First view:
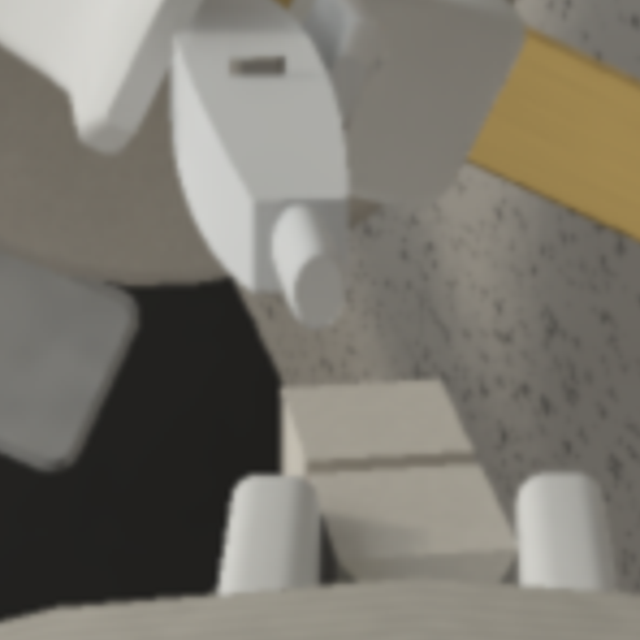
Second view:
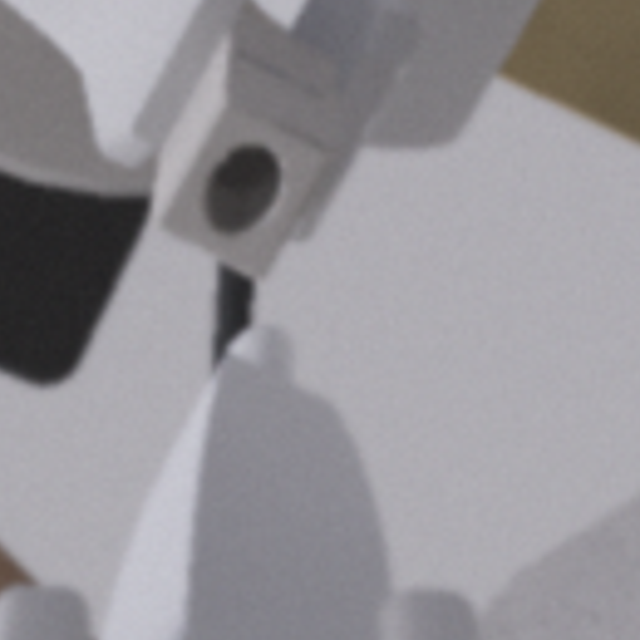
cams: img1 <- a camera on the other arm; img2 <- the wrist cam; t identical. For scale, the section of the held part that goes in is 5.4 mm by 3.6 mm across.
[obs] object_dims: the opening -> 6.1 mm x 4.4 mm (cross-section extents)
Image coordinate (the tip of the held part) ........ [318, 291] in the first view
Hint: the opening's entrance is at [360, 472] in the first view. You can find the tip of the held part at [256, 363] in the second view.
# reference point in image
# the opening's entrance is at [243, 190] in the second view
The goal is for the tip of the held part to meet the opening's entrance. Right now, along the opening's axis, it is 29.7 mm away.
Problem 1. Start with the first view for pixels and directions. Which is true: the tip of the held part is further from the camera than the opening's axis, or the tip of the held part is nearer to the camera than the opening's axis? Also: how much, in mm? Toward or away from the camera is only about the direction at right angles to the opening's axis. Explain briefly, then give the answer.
The first view: tip at [318, 291], opening at [360, 472]
The second view: tip at [256, 363], opening at [243, 190]
Let g be the gap along the axis, d the offset away from the first view's camera, and s the offset to the right in the first view
s ≈ 1.4 mm
In the first view it looks 10.9 mm out along the axis: 0.38 g - 0.92 d + 0.01 s = 10.9
In the second view it looks 1.4 mm across the axis (right is positive): 0.69 d + 0.73 s = 1.4
Solving: g = 30.0 mm, d = 0.5 mm
Answer: 0.5 mm further
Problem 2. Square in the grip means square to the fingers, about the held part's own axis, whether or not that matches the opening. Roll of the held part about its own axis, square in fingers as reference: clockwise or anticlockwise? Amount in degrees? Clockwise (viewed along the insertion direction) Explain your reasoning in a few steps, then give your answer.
Across its tip, its midline runs from [294, 292] to [343, 290]
Square in the fingers, that would run from [296, 281] to [340, 300]
So it's rolled about 27° clockwise
Answer: 27 degrees clockwise
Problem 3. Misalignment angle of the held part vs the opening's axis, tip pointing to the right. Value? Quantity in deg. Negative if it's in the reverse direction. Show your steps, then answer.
Tip at [318, 291]
50 mm back along its center line: [238, 90]
If it were straight, that would be at [239, 87]
The difference has a component of 1.6 px to the left
At about 13.32 px/mm, that's 1.6 / 13.32 = 0.1 mm
Its tail end leans asin(0.1 / 50) = 0° that way
Answer: 0
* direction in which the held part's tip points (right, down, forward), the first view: [0.17, 0.24, -0.96]
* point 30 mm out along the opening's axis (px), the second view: [231, 354]
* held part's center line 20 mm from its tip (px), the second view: [249, 503]
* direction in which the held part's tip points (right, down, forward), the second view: [-0.01, -0.26, 0.97]
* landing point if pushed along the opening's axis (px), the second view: [264, 200]
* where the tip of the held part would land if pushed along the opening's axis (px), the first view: [389, 471]
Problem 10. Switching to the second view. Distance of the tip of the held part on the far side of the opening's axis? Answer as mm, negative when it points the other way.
0.6
